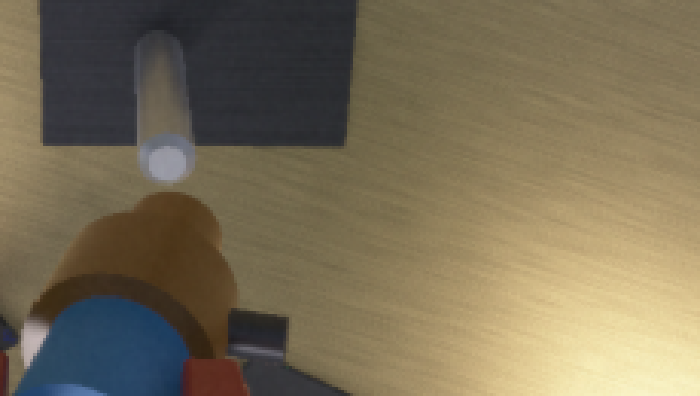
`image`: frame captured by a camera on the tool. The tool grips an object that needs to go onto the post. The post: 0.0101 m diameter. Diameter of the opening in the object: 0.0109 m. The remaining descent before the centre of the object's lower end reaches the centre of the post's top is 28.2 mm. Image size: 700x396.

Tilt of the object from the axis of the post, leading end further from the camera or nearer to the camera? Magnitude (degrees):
further, 2°
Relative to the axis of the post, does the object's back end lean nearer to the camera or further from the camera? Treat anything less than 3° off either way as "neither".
neither
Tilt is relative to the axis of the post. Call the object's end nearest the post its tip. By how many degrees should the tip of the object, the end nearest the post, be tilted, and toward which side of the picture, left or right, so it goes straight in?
15° to the left
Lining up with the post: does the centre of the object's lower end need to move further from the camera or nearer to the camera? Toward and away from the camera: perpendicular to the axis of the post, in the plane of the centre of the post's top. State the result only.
further
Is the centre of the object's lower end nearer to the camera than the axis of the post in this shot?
yes
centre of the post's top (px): (167, 163)
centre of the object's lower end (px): (174, 234)
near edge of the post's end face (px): (165, 146)
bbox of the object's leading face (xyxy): [127, 190, 222, 276]
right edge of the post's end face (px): (185, 162)
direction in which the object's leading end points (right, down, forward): [0.27, -0.37, 0.89]
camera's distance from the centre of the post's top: 20.3 cm
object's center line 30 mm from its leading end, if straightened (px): (184, 354)
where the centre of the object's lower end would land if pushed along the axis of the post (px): (167, 150)
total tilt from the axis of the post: 15°
